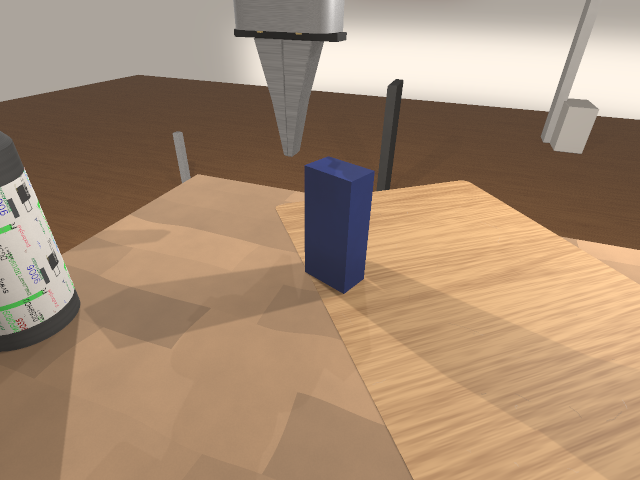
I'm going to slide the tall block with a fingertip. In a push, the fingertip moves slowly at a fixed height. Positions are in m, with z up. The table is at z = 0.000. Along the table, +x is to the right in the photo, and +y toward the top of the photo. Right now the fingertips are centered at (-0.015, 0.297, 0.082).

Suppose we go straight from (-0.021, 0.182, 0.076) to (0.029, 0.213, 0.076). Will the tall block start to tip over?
Yes
